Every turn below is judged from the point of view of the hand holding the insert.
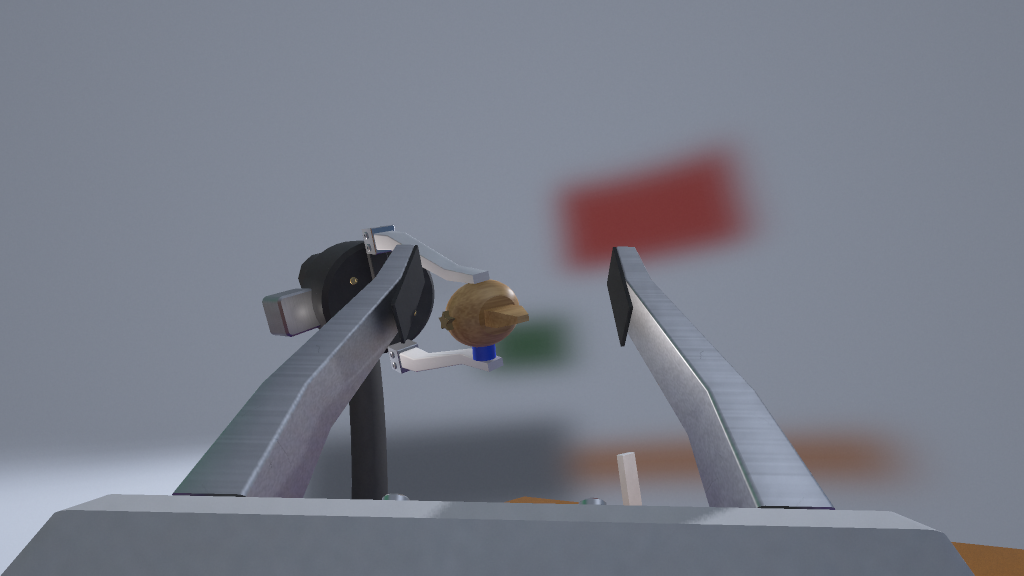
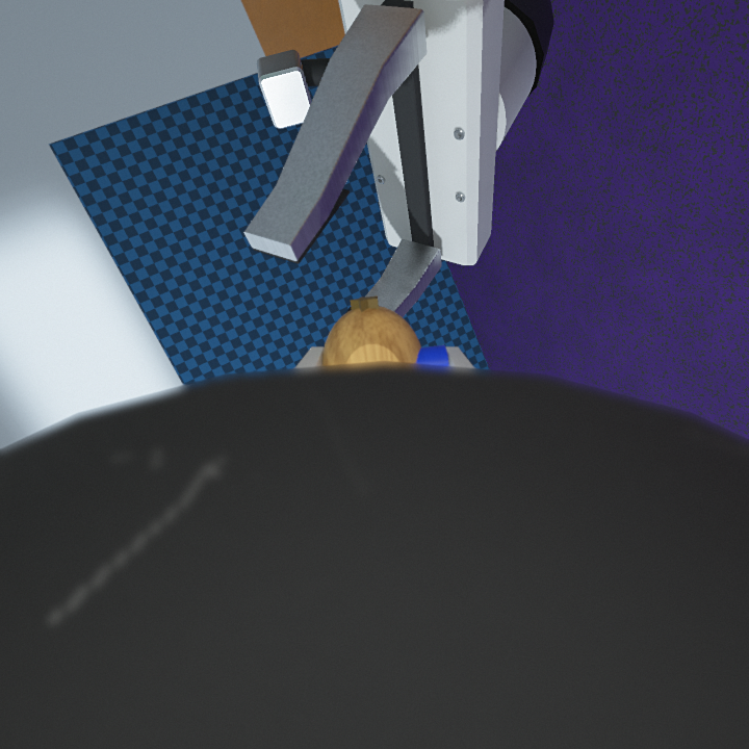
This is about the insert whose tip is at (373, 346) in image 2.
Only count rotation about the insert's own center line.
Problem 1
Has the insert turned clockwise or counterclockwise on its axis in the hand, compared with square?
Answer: Counterclockwise
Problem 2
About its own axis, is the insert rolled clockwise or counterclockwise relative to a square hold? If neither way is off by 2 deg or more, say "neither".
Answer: Counterclockwise
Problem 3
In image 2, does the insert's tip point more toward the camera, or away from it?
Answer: Away
